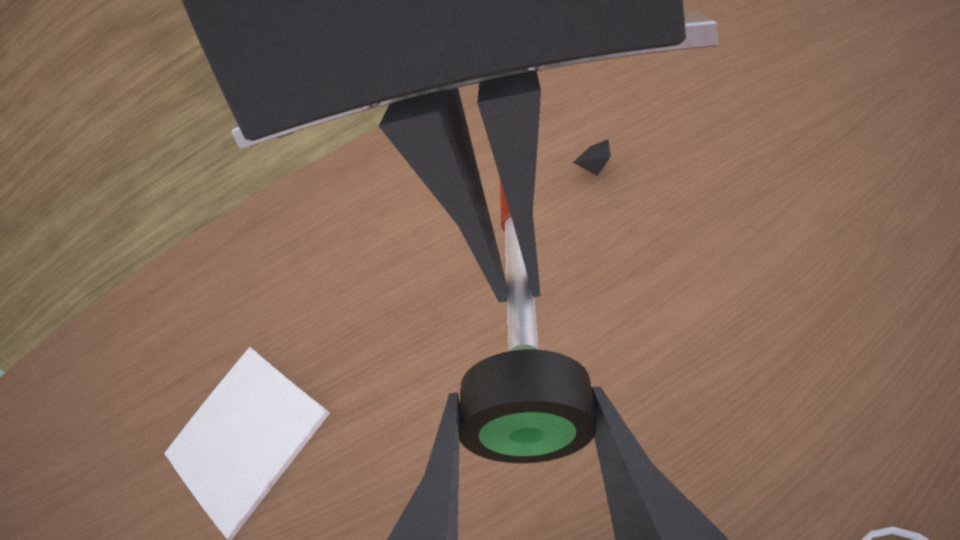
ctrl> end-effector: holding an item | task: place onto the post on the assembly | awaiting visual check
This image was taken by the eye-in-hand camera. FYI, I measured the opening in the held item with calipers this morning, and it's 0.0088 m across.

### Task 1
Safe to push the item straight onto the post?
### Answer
Yes. It's lined up and straight, so guide it straight on.
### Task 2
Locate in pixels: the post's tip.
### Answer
(523, 353)
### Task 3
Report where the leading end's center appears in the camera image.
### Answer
(525, 385)
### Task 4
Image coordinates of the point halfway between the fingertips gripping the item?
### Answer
(525, 402)
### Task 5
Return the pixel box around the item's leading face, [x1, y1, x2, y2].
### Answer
[461, 347, 589, 417]
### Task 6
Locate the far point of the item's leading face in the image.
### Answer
(526, 417)
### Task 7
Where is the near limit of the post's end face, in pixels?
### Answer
(523, 344)
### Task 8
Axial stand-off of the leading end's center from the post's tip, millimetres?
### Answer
10.6 mm
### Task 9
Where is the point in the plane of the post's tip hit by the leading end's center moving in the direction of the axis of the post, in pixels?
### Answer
(523, 353)
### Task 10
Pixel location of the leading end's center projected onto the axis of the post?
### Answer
(525, 385)
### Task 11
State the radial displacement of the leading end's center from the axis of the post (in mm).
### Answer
0.1 mm
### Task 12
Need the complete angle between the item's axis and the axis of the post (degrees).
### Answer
0 deg
